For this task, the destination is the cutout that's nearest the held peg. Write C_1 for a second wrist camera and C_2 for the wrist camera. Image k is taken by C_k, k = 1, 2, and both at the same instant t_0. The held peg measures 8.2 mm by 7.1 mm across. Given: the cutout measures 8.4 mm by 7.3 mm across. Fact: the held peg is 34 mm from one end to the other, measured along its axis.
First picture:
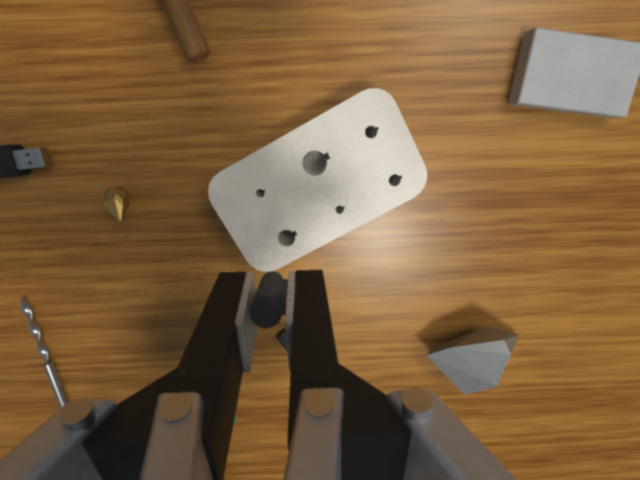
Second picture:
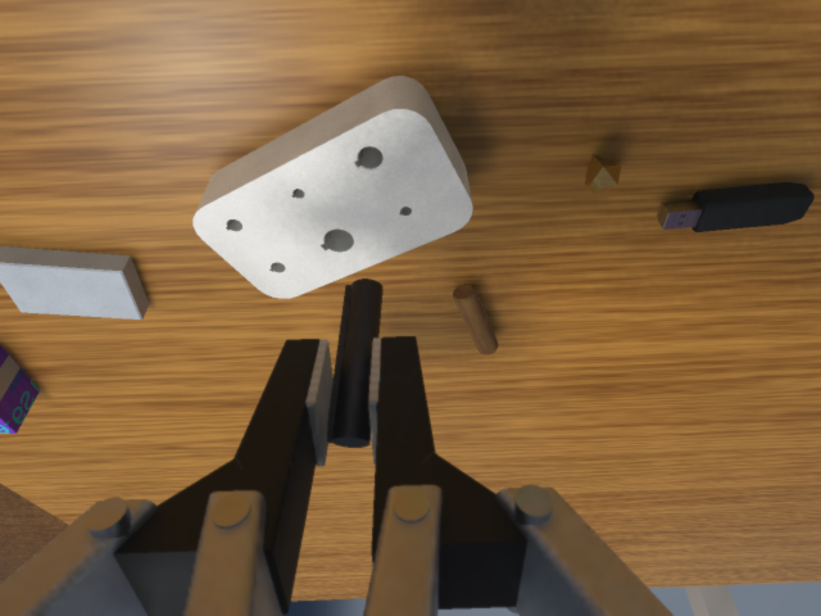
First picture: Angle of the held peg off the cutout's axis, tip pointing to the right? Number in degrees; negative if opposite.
-1

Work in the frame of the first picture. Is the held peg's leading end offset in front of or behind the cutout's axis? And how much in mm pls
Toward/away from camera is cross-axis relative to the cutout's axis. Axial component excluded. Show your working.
The first picture: tip at (272,282), cutout at (286,238)
The second picture: tip at (367,287), cutout at (370,158)
Let g be the gap along the axis, d the offset away from the first picture's camera, and s the offset to the right in the first picture
s ≈ -0.8 mm
In the first picture it looks 14.1 mm out along the axis: 0.26 g + 0.97 d + 0.01 s = 14.1
In the second picture it looks 27.5 mm out along the axis: 0.53 g - 0.83 d - 0.15 s = 27.5
Solving: g = 52.4 mm, d = 0.5 mm
Final answer: Behind, 0.5 mm

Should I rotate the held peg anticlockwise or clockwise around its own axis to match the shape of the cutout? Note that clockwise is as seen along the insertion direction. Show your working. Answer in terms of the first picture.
Across its tip, its midline runs from (258,283) to (285,282)
Matched to the cutout, that would run from (260,289) to (284,276)
So it's rolled about 27° clockwise
Final answer: Anticlockwise

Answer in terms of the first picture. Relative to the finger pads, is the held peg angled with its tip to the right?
No

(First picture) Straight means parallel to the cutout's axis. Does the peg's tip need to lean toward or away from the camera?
It needs to lean toward the camera.

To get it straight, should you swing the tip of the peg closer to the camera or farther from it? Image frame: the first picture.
closer
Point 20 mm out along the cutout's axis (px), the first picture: (282,251)
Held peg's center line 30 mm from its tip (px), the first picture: (267,307)
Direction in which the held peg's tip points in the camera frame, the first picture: [-0.08, -0.08, 0.99]
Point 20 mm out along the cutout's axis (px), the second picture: (368,200)
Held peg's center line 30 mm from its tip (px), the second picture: (353,420)
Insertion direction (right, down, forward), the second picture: [-0.03, -0.74, 0.67]
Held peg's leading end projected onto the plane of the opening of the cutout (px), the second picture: (373,157)
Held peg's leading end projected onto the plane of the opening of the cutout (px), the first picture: (284,238)

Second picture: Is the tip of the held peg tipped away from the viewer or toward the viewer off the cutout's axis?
Toward
